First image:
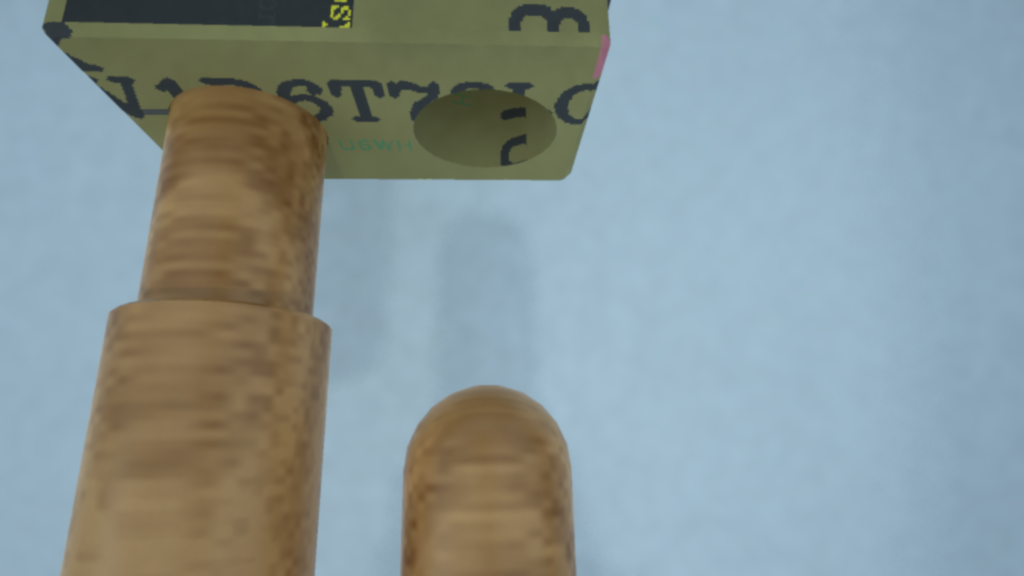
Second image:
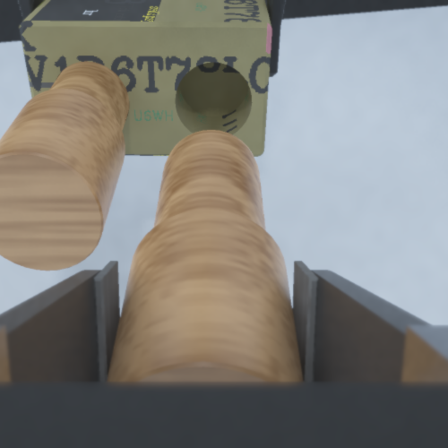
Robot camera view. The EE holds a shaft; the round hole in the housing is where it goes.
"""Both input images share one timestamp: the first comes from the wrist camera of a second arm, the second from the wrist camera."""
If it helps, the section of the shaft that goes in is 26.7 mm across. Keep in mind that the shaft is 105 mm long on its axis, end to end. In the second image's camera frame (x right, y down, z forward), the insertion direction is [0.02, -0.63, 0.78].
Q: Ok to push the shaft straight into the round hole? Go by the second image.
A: Yes. It's lined up and straight, so guide it straight in.
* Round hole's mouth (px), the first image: [485, 132]
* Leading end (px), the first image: [487, 386]
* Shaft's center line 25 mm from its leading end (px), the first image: [488, 549]
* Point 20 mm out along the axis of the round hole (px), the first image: [486, 230]
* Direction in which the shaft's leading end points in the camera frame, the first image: [-0.02, -0.96, 0.29]
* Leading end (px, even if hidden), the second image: [211, 160]
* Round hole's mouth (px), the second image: [213, 102]
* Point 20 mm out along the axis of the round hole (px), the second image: [212, 123]
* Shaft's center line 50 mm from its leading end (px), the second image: [209, 253]
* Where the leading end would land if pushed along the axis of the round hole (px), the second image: [213, 102]
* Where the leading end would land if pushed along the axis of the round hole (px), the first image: [485, 133]
